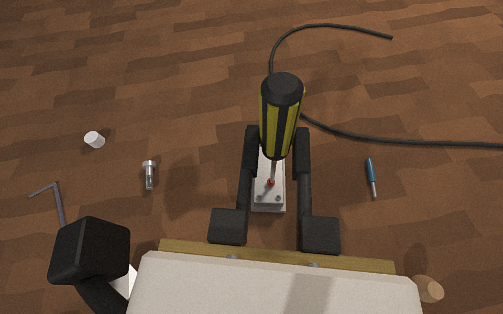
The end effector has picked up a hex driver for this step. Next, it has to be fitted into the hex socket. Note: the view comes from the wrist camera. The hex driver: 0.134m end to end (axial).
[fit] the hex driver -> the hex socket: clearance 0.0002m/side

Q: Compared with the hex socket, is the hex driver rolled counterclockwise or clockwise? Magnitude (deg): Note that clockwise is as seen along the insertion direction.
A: Can't tell exactly from this view: probably between 26.0° clockwise and 31.0° counterclockwise. I'd look again from closer, or from another side.
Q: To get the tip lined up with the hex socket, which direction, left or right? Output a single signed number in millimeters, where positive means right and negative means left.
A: -1
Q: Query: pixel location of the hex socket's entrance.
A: (271, 181)
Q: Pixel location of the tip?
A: (271, 181)
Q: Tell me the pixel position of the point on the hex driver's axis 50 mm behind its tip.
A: (274, 161)
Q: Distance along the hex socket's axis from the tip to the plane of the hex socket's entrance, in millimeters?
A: Unclear at this size: roughly 0 to 19 mm. A closer look would help.
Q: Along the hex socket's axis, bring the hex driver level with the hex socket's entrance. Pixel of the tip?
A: (271, 182)
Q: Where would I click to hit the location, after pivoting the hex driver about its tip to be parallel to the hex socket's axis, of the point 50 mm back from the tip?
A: (274, 161)
